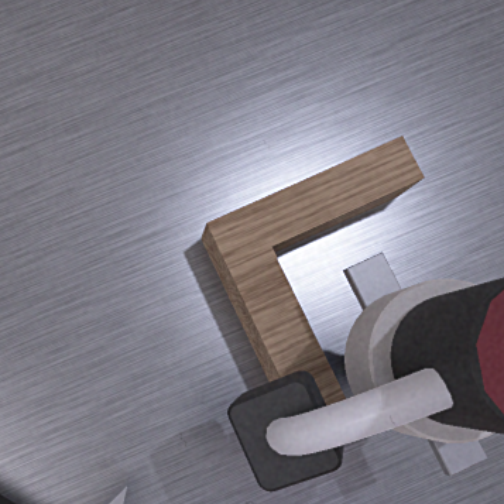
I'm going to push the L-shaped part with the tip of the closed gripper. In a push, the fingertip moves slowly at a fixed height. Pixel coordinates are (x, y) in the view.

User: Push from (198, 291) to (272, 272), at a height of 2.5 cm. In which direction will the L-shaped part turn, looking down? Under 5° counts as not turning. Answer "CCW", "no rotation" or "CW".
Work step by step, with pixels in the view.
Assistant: In the view, it goes mostly right.
The center of mass is at (295, 264). Projected to the push's height, it's at (299, 261).
The push's line passes through the center of mass.
Pushing right, through the center of mass, slides it with almost no turn.
Answer: no rotation
